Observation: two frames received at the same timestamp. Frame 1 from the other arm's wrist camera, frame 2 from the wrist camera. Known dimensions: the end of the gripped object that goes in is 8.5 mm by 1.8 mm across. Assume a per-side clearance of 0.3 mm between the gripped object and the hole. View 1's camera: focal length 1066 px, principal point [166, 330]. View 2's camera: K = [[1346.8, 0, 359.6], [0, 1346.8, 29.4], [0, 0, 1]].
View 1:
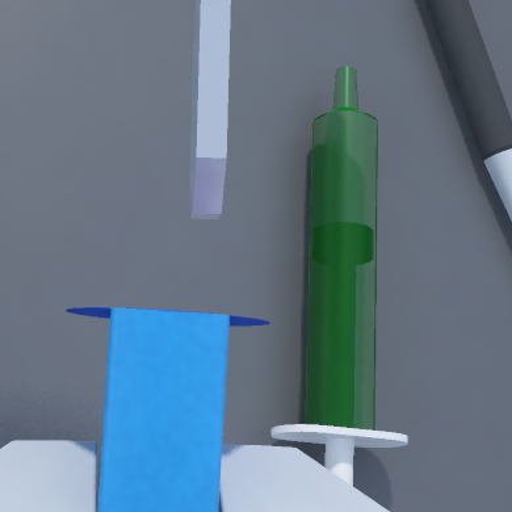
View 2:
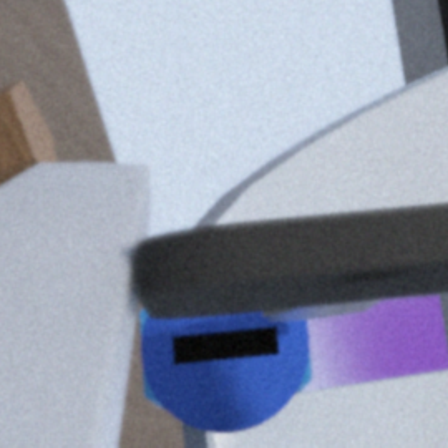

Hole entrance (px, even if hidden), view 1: [168, 317]
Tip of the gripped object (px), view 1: [205, 216]
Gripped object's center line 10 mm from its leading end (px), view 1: [209, 62]
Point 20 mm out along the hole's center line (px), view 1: [185, 39]
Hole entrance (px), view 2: [225, 345]
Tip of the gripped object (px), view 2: [308, 308]
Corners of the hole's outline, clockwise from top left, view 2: [172, 336], [277, 326], [279, 354], [173, 365]
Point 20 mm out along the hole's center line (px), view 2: [223, 323]
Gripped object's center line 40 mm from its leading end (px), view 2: [361, 254]
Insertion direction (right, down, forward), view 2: [-0.08, 0.30, 0.95]
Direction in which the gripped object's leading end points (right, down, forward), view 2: [-0.11, 0.27, 0.96]
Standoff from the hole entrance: 6.3 mm
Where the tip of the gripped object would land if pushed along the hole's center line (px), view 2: [304, 315]
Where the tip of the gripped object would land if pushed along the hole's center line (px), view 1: [199, 313]
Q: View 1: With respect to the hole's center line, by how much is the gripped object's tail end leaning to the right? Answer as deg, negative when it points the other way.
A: -2.0
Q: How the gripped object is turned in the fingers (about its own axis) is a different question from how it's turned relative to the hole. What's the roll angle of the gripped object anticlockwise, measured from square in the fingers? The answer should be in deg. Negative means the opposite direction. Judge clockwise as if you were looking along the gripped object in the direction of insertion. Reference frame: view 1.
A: +7.6
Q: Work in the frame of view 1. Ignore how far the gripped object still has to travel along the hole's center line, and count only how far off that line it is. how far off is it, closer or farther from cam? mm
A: closer, 6.9 mm
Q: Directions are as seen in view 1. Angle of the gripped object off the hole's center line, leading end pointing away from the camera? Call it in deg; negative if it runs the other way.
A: +1.3
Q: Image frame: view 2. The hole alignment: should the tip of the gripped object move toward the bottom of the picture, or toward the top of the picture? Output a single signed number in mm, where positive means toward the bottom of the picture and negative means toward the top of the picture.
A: +2.6
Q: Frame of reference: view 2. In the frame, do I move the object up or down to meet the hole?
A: down
